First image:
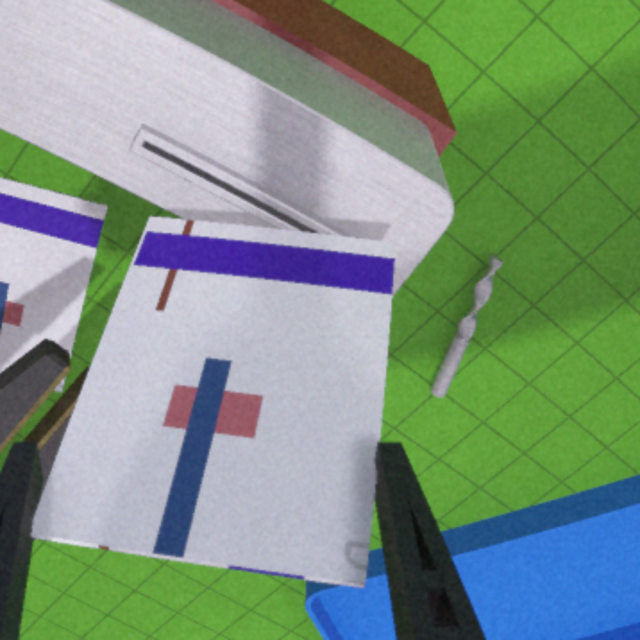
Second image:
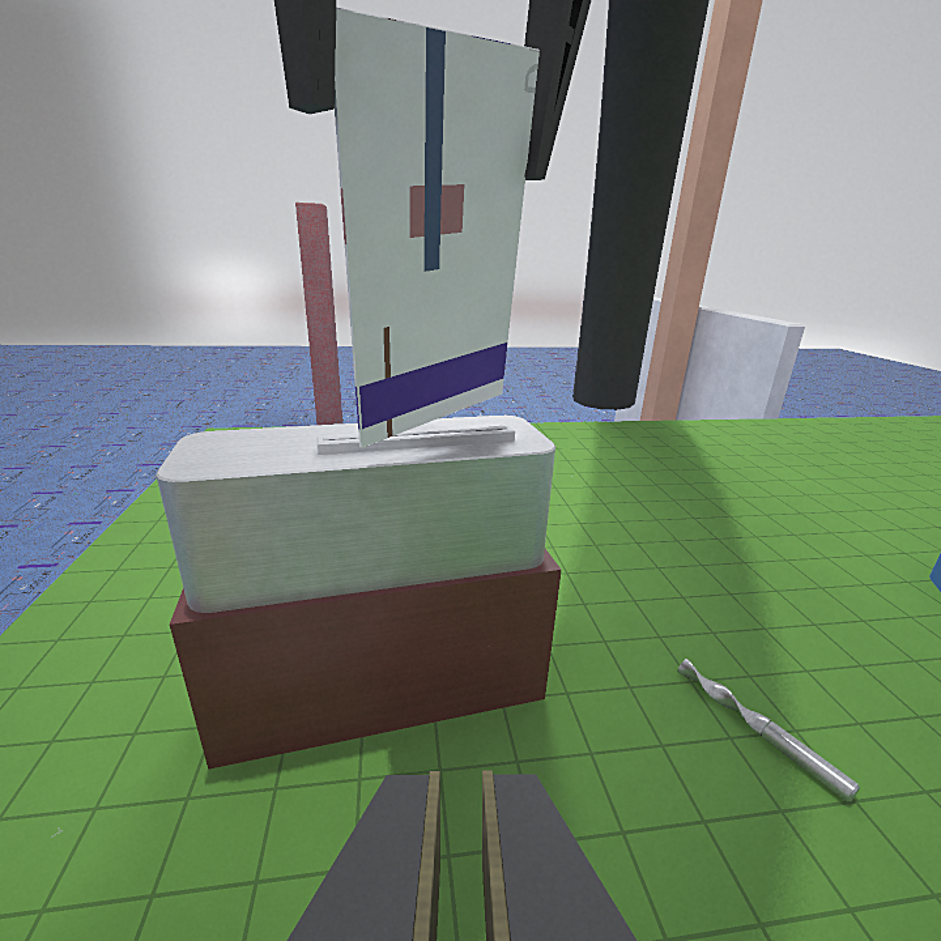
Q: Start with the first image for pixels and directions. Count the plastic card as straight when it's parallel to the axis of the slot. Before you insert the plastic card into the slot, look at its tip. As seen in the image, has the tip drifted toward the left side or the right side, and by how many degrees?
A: The right side, 6.0 degrees
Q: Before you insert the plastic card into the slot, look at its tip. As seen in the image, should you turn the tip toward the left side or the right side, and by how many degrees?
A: The left side, 6.0 degrees
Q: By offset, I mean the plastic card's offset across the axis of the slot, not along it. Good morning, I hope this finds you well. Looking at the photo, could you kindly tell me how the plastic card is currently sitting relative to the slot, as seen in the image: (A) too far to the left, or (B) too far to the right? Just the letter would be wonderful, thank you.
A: B
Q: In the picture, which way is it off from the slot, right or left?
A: right
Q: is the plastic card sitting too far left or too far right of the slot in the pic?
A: too far right
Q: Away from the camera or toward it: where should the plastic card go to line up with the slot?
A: Toward it
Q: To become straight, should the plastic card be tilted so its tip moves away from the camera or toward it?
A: It should be tilted so its tip moves away from the camera.
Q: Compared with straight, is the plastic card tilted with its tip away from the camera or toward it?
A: It's tilted with its tip toward the camera.
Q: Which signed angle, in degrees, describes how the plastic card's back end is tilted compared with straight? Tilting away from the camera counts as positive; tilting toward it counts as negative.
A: +9.3°
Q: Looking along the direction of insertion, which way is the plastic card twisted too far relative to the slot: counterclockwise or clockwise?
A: counterclockwise
